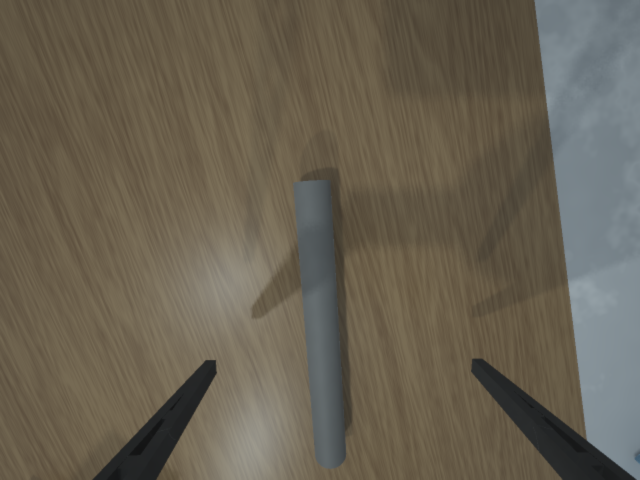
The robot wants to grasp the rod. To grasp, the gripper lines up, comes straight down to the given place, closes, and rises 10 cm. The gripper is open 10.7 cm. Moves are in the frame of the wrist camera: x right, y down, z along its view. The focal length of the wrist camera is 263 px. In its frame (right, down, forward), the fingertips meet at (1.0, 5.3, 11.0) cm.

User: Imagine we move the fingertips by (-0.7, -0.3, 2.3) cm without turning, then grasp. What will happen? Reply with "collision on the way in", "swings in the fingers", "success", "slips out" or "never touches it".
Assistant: success
